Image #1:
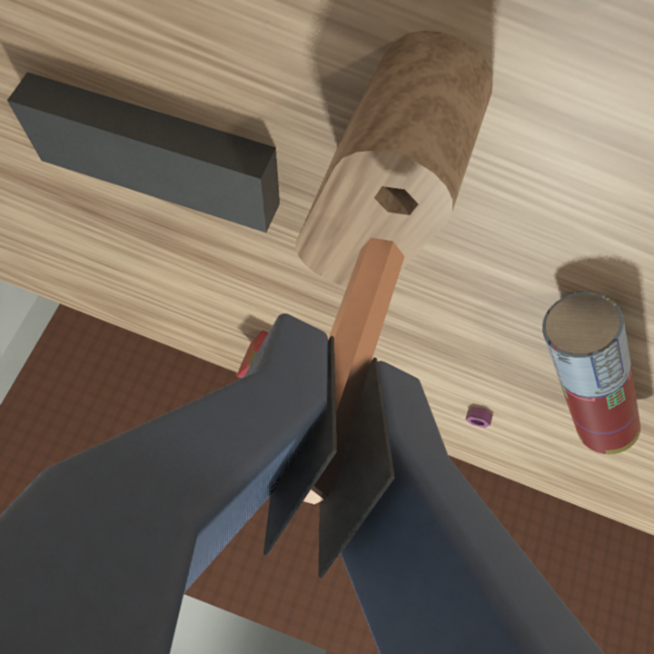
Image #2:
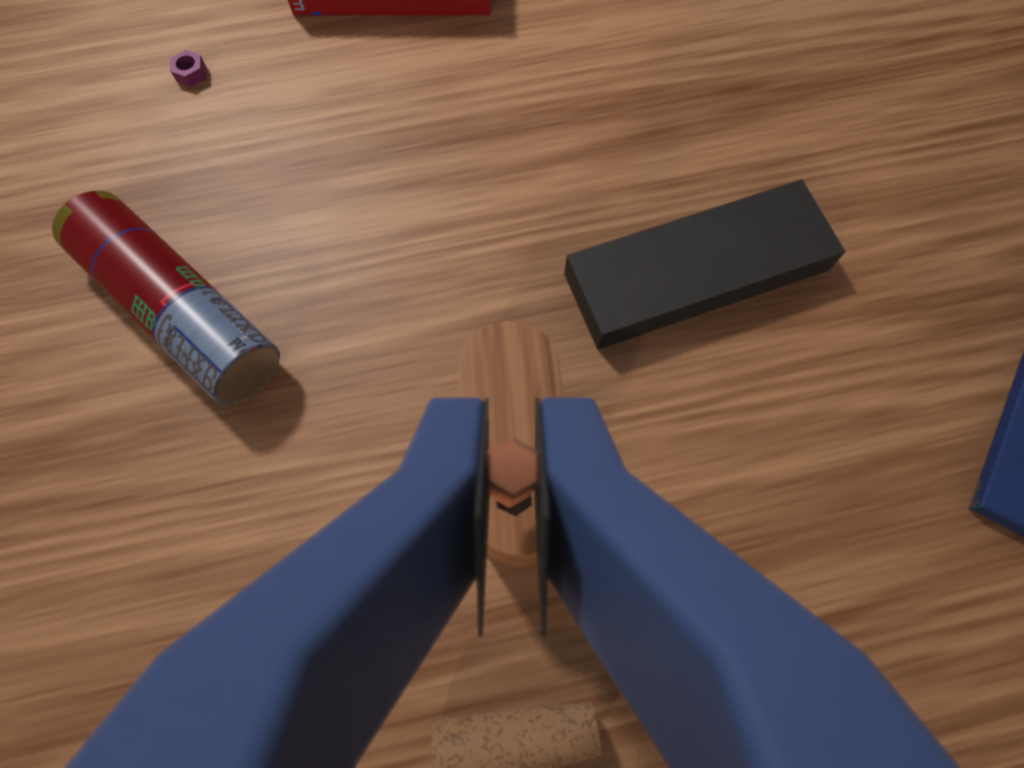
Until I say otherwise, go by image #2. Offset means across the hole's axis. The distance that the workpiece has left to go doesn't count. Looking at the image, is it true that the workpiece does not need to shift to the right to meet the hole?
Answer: No

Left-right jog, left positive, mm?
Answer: -1.0 mm

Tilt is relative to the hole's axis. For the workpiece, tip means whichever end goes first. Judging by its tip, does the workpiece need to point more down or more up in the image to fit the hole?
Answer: down

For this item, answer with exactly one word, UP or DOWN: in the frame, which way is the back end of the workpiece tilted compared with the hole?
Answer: DOWN

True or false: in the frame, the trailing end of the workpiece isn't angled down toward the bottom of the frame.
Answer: False

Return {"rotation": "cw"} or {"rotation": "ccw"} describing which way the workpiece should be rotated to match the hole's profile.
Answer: {"rotation": "ccw"}

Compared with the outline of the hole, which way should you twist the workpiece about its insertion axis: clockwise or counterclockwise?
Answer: Twist it counterclockwise.

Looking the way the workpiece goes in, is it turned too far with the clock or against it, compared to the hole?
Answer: With it
